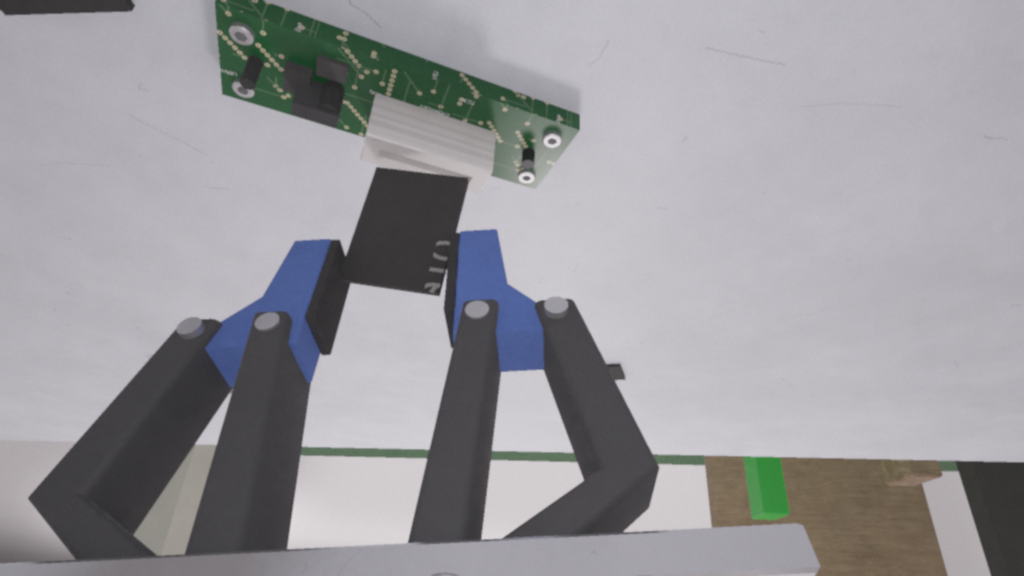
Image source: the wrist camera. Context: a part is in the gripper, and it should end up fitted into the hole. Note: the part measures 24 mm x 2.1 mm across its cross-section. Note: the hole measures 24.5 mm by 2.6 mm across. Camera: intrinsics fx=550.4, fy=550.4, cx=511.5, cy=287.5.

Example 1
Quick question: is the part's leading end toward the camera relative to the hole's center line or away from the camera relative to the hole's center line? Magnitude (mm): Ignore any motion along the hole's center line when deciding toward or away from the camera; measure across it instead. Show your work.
Leading end at [422, 174], hole at [426, 166]
Gap along the axis ≈ 3.3 mm
Pushed straight in, it lands at [424, 164]
Its miss has a component of 2.2 px toward the camera
Scale that way ≈ 2.49 px/mm
Offset = 2.2 / 2.49 = 0.9 mm
Final answer: 0.9 mm toward
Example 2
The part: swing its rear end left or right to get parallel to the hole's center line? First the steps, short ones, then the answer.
Leading end at [422, 174]
30 mm back along its center line: [391, 279]
If it were straight, that would be at [405, 277]
The difference has a component of 14.5 px left
At about 4.43 px/mm, that's 14.5 / 4.43 = 3.3 mm
Its rear end leans asin(3.3 / 30) = 6° that way, so its leading end points right
Final answer: right
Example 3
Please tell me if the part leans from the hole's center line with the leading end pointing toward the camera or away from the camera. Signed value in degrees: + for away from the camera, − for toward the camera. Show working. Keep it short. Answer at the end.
If it were straight, the part would be seen about 52° from end-on
It's seen about 57° from end-on
Its rear end leans 57 - 52 = 5° away from the camera, so its leading end points toward the camera
Final answer: -5
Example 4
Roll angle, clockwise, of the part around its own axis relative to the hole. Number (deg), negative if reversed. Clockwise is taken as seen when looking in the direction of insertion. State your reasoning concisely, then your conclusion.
Across its leading end, its midline runs from [377, 168] to [468, 179]
Matched to the hole, that would run from [376, 156] to [466, 190]
So it's rolled about 25° counterclockwise
Final answer: -25
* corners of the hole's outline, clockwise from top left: [379, 149], [472, 177], [469, 182], [378, 155]
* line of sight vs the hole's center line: 51°
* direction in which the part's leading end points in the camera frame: [0.18, -0.90, 0.40]
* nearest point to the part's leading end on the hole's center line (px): [424, 176]
